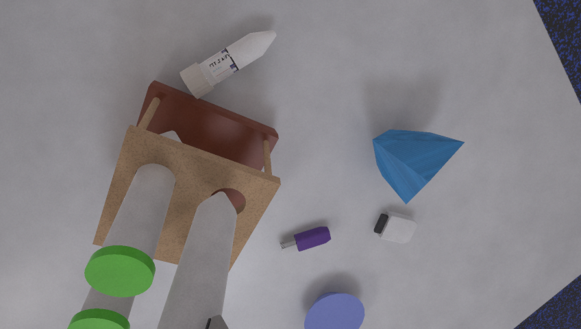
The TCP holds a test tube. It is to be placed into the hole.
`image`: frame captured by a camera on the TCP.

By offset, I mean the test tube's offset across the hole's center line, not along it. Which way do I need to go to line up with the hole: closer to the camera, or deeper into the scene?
Deeper into the scene.

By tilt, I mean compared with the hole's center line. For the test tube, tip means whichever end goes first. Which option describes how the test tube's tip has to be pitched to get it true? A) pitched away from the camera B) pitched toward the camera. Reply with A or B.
B

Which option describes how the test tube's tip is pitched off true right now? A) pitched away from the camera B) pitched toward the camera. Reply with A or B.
A

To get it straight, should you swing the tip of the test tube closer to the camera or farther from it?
closer

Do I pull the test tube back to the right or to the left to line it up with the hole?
right

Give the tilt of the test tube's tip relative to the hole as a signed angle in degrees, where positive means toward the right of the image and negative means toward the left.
+4°
